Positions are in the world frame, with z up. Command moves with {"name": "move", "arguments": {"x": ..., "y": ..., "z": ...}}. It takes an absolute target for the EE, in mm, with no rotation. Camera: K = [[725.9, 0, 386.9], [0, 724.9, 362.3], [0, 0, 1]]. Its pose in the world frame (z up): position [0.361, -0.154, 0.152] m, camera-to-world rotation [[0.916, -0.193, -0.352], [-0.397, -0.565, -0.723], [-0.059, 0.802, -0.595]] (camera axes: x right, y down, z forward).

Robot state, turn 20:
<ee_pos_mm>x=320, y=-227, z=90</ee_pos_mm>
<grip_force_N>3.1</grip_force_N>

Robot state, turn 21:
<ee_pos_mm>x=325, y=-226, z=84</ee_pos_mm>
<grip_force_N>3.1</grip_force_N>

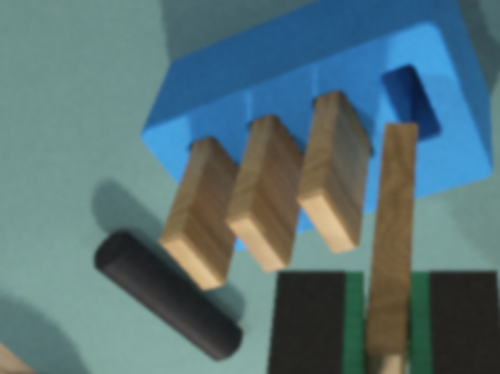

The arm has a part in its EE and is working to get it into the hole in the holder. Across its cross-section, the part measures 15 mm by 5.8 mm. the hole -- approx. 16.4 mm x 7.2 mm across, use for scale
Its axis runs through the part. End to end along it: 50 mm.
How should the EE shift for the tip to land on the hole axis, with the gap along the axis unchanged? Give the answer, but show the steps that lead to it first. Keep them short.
Now at x=325, y=-226, z=84
Move by x=0, y=-3, z=0
x: 325 + 0 = 325
y: -226 - 3 = -229
z: 84 + 0 = 84
Final answer: {"name": "move", "arguments": {"x": 325, "y": -229, "z": 84}}
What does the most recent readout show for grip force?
3.1 N
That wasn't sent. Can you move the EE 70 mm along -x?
{"name": "move", "arguments": {"x": 255, "y": -226, "z": 84}}
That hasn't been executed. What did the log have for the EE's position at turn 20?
x=320, y=-227, z=90
